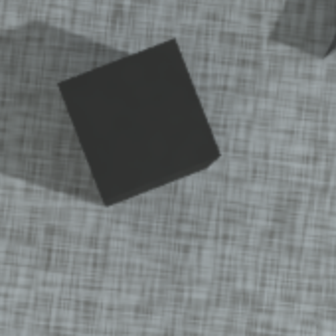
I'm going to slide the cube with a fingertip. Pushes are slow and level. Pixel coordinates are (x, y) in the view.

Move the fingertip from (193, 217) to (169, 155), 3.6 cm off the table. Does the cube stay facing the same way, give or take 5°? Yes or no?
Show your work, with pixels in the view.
In the view, it goes mostly up.
The center of mass is at (138, 129). Projected to the push's height, it's at (138, 124).
The push's line passes right of the center of mass.
Pushing up, right of the center of mass, turns it counterclockwise.
Answer: No
